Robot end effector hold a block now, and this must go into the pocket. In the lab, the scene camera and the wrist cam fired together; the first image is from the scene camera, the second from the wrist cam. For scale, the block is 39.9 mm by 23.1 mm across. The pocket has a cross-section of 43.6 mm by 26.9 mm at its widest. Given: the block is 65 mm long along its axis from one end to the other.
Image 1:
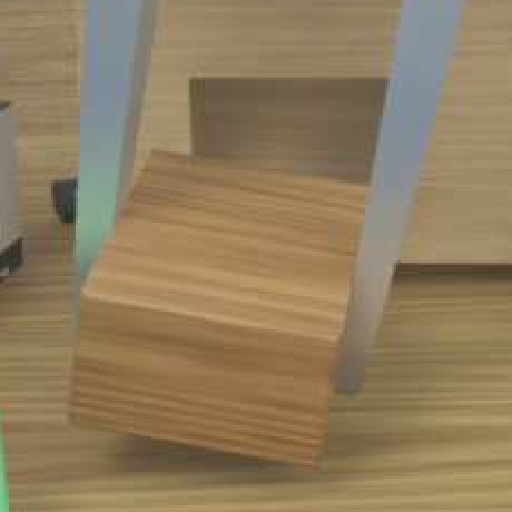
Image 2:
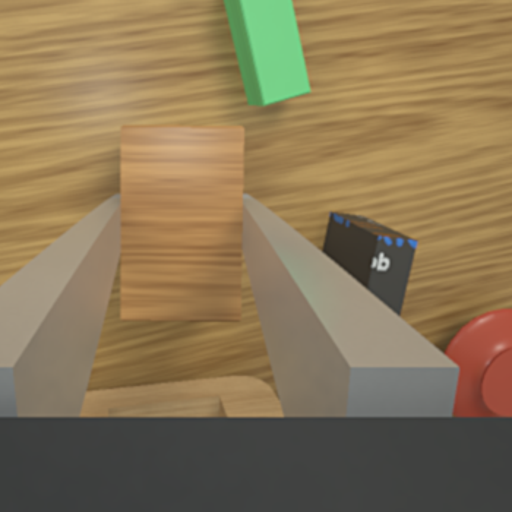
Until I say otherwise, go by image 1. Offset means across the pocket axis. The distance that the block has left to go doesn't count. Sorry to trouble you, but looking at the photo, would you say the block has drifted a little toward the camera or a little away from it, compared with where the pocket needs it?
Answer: away

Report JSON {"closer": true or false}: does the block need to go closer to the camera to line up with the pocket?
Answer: {"closer": true}

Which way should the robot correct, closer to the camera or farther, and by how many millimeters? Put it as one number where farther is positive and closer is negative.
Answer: -5.9 mm

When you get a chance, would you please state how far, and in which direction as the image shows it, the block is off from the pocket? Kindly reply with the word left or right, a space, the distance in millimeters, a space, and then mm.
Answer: left 2.8 mm

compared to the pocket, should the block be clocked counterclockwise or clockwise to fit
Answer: counterclockwise

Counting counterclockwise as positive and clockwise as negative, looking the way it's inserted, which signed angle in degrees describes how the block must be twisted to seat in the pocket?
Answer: 10°

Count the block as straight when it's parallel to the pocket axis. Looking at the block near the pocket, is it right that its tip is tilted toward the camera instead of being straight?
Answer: Yes

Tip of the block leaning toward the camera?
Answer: Yes
